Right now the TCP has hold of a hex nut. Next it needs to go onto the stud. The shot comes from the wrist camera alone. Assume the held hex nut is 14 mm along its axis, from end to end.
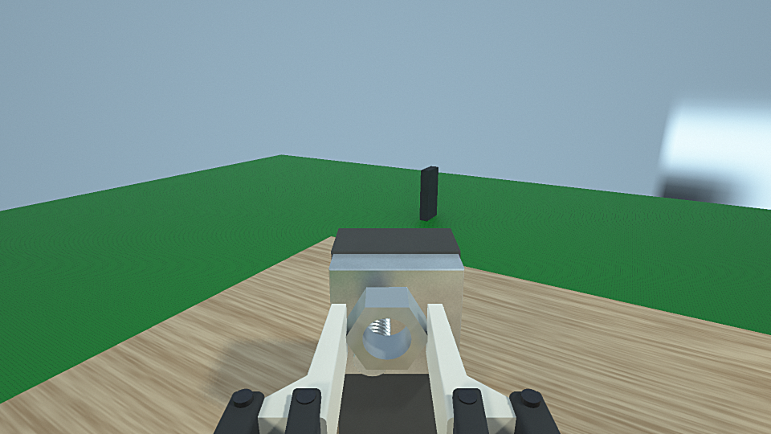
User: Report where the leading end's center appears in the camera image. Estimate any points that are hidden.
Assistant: (386, 316)
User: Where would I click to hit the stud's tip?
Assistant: (372, 361)
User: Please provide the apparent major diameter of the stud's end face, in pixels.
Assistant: 36
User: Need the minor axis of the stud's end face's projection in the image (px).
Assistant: 30
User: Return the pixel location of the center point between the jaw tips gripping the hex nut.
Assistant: (386, 328)
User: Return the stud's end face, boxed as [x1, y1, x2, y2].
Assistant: [354, 345, 390, 376]
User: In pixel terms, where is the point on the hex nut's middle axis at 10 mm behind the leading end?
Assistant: (386, 333)
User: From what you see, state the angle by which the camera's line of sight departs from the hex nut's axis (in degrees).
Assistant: 34
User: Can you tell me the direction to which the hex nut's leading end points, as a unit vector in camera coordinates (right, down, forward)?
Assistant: [-0.01, -0.33, 0.94]
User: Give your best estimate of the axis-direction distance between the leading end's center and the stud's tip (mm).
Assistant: 3.1
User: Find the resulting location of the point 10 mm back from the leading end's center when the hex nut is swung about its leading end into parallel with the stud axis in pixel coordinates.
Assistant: (386, 332)
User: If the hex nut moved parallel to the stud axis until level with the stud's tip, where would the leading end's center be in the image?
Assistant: (386, 312)
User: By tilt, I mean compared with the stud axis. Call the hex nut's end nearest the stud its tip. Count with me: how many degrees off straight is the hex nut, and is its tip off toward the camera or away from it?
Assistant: 2 degrees, toward the camera.
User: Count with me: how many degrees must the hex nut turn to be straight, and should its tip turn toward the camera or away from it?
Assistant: 2 degrees, away from the camera.
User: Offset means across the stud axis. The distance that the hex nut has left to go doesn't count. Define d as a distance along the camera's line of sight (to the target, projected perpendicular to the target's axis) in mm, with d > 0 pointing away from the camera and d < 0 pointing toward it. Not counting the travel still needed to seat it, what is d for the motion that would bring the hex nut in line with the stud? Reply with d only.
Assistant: 22.5
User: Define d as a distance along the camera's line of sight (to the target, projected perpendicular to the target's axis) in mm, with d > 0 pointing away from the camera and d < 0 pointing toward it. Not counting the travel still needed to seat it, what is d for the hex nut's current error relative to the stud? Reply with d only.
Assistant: -22.5
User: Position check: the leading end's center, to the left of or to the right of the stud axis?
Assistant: Right
